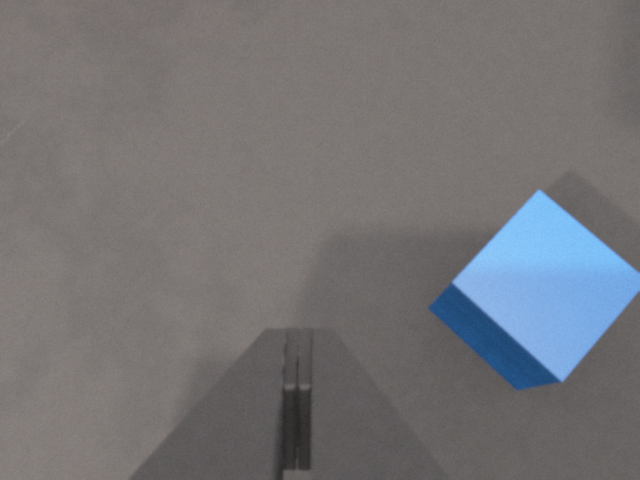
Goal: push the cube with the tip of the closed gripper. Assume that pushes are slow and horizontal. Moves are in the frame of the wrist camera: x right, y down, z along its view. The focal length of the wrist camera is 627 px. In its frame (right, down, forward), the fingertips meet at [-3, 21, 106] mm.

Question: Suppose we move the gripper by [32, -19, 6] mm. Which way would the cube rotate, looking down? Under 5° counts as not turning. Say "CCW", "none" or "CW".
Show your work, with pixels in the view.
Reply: The push goes from [299, 365] to [477, 251].
In the view, it goes mostly right.
The center of mass is at [527, 295]. Projected to the push's height, it's at [533, 291].
The push's line passes above the center of mass.
Pushing right, above the center of mass, turns it clockwise.
Answer: CW

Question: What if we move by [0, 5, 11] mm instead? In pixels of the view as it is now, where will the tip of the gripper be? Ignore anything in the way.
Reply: [301, 381]

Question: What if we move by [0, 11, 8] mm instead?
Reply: [301, 419]
